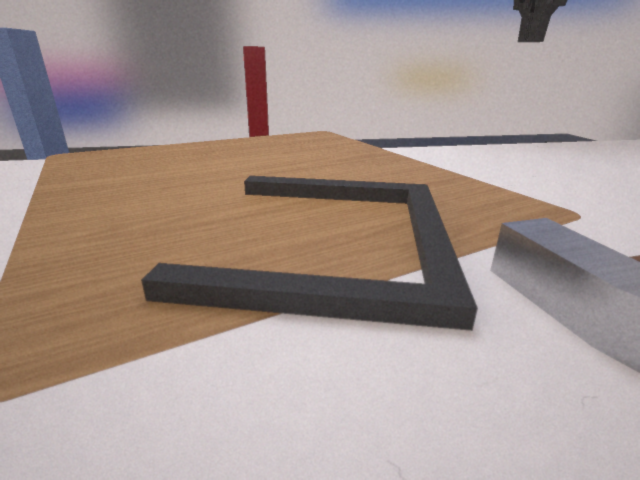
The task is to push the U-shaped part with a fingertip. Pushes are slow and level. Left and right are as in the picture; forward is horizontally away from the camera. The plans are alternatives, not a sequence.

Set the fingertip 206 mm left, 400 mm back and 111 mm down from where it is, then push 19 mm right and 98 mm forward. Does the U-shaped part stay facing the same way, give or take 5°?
No

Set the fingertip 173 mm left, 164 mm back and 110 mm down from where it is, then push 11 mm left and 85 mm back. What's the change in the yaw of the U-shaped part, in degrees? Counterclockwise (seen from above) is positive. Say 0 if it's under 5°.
-12

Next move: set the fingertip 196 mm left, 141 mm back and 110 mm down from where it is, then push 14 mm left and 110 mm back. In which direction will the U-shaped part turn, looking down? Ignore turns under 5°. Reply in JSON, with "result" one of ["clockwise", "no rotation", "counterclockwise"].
{"result": "no rotation"}

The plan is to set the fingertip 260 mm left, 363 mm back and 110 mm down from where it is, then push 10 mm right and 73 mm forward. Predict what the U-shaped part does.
It slides, and turns clockwise by about 15° (seen from above).

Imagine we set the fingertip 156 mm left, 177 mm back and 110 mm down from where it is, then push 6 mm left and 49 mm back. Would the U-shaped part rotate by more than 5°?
Yes

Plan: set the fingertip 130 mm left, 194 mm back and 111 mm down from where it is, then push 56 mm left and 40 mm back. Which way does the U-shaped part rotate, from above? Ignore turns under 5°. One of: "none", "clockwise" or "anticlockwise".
anticlockwise
